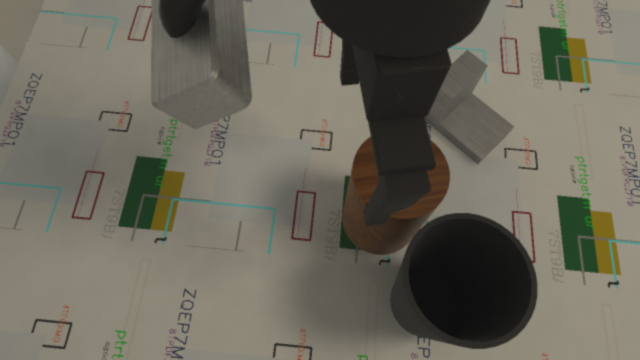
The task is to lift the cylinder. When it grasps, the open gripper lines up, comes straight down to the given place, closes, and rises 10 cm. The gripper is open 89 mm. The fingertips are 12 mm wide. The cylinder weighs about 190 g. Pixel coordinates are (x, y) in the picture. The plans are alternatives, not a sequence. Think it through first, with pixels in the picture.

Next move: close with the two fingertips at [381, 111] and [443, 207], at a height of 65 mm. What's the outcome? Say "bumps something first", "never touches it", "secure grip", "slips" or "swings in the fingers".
Way in: clear.
The fingers overlap it by 37 mm from their tips.
They meet a corner or a slope.
That's too steep for friction to hold.
Answer: slips

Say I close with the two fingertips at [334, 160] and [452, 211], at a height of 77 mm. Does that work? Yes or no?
Way in: clear.
The fingers overlap it by 25 mm from their tips.
Width at the pads: 63 mm
Once gripped, the pads press on it head-on.
Weight: about 190 g
Center of mass: [388, 198], 1 mm horizontally from the middle of where it's gripped
The pads can hold that.
Answer: Yes
